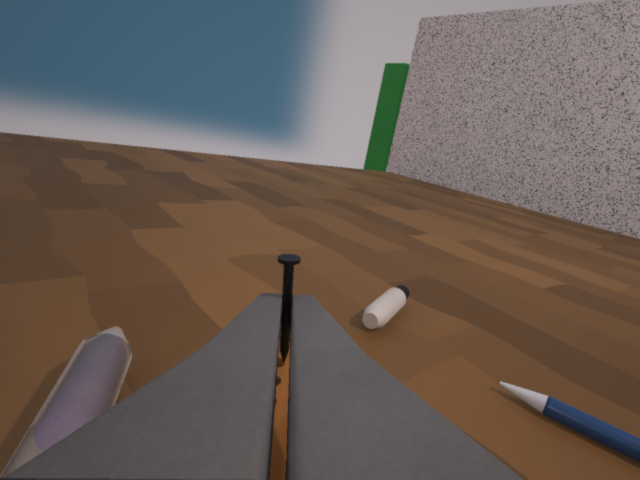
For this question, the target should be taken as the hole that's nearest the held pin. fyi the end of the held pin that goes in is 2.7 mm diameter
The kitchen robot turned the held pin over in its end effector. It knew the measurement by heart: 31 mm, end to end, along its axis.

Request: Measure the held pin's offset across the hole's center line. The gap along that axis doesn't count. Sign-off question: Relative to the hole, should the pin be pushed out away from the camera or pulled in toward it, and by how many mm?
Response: Out away from the camera, 1.0 mm
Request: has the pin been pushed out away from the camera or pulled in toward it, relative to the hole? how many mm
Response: pulled in toward the camera, 1.0 mm
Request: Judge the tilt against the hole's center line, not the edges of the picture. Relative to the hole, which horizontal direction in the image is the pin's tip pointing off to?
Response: Right
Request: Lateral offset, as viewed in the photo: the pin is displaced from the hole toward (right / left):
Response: Right
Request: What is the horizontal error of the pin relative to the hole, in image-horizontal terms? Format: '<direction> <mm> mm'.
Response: right 2.5 mm
